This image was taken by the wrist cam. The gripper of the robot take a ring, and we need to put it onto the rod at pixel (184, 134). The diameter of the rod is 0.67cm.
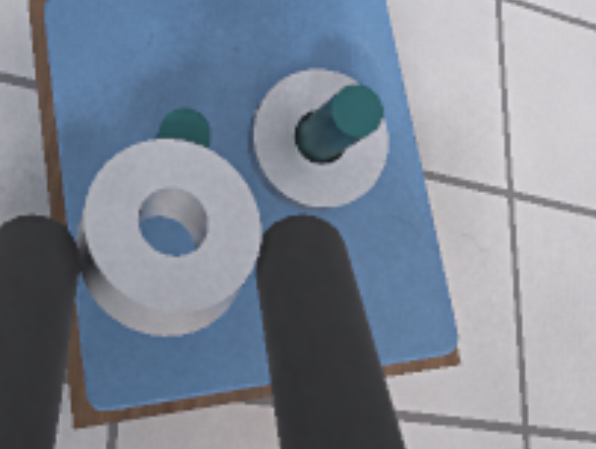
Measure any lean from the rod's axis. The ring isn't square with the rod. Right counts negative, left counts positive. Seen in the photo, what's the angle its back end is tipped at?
-7°
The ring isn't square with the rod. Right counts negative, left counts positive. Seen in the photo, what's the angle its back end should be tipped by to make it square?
7°
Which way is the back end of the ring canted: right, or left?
It's canted right.
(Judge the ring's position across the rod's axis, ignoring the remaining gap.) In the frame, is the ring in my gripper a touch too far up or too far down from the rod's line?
down
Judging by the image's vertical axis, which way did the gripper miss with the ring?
Down
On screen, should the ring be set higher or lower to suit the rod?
higher
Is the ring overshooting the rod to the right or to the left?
left
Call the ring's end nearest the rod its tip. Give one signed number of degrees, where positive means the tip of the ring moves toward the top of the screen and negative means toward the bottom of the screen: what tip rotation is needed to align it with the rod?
20
